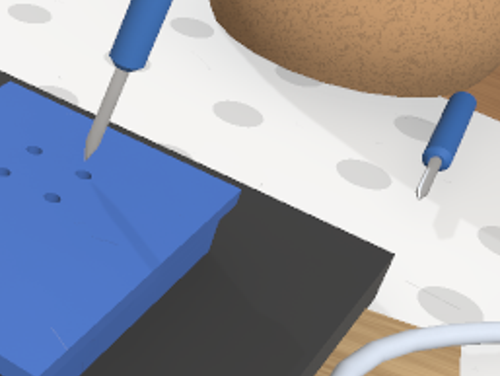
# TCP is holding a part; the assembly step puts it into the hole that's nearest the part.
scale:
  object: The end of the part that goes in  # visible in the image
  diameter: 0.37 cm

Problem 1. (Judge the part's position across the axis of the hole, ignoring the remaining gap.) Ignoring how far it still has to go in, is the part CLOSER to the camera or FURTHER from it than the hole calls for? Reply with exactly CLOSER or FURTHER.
FURTHER
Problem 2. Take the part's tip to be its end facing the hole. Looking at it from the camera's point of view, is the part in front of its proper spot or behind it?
behind
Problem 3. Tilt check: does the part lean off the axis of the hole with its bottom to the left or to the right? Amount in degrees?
Left, 7°
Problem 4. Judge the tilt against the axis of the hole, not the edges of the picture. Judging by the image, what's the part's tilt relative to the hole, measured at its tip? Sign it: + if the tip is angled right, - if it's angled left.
-7°
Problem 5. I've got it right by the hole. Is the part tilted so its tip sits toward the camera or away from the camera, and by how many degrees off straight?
Tip toward the camera, 3°
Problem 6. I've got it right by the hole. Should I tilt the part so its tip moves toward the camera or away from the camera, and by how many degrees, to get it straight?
Tip away from the camera, 3°
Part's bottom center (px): (85, 160)
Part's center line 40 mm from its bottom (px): (139, 30)
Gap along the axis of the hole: 3 mm
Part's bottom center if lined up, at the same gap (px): (85, 165)
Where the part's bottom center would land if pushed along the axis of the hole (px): (82, 169)
